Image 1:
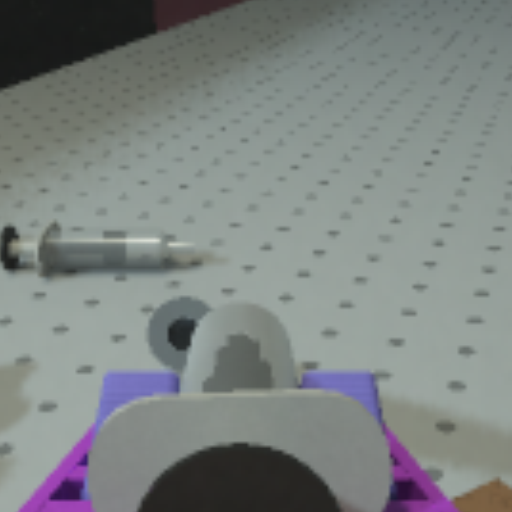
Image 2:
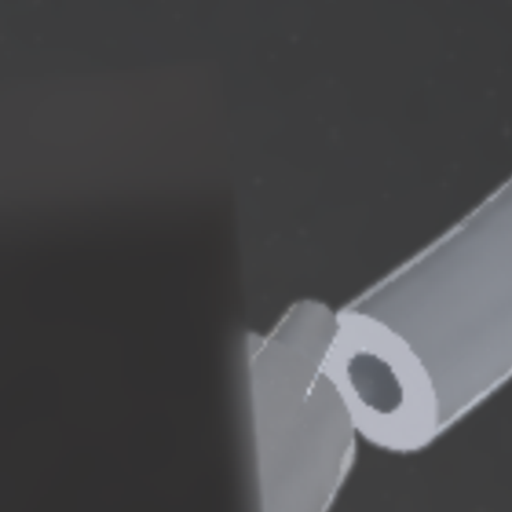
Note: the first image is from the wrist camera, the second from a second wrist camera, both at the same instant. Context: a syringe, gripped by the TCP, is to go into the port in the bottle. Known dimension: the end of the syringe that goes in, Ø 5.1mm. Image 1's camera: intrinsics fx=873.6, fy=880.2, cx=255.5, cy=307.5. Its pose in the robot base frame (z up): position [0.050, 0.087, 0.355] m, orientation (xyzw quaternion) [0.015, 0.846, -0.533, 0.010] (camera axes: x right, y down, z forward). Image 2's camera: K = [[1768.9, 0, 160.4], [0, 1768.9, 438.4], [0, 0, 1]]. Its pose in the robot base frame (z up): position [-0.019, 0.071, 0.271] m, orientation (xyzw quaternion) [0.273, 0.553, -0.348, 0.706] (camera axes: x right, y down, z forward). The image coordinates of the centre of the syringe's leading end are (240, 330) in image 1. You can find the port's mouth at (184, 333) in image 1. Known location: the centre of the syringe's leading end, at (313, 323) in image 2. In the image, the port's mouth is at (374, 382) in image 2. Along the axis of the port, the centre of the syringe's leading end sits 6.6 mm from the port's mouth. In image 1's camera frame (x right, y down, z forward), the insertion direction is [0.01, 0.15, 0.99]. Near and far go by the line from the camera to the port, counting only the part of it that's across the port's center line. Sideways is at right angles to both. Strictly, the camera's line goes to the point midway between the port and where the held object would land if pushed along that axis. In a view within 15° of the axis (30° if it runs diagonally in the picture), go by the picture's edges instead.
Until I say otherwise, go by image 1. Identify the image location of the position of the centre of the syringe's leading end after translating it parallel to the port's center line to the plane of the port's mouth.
(241, 335)

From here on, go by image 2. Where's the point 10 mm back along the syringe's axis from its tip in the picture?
(265, 401)

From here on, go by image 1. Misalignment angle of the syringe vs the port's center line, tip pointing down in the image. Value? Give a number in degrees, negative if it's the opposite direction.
-21.8

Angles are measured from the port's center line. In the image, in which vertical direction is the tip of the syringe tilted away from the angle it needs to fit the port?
Up

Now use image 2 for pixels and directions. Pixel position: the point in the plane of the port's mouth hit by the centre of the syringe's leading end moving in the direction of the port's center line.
(371, 282)

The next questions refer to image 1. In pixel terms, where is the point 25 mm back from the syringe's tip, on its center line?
(240, 378)

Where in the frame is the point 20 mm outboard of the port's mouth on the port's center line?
(172, 316)

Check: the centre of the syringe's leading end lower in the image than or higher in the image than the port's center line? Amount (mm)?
0.3 mm lower

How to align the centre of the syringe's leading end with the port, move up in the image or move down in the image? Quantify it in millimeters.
0.3 mm up

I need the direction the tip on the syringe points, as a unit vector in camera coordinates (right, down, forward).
[-0.02, -0.23, 0.97]

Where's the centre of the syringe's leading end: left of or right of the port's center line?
Right
